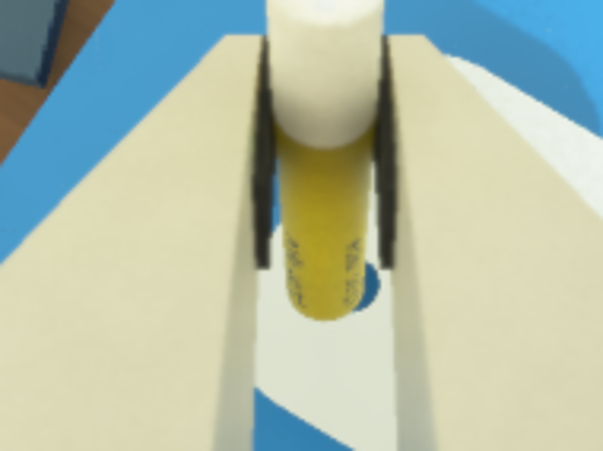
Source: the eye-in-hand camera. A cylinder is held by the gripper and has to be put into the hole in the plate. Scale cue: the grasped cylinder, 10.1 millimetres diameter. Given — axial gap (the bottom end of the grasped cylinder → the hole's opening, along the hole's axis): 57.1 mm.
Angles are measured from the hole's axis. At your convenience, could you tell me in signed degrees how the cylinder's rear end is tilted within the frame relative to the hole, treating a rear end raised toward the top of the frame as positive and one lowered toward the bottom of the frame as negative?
+21°

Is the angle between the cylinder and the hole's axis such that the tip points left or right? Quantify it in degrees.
right, 2°

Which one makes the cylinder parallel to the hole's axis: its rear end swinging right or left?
right
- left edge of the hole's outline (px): (322, 283)

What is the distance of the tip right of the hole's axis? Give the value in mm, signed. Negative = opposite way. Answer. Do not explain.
-6.8
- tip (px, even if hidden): (324, 289)

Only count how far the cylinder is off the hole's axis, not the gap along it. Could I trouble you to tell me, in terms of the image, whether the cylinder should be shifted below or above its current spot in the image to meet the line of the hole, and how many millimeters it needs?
Above, 3.3 mm

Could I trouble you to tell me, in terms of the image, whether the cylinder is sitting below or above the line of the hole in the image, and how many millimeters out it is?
Below, 3.3 mm
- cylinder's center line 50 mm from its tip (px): (324, 88)
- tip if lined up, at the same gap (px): (376, 265)
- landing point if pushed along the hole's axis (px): (313, 301)
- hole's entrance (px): (351, 283)
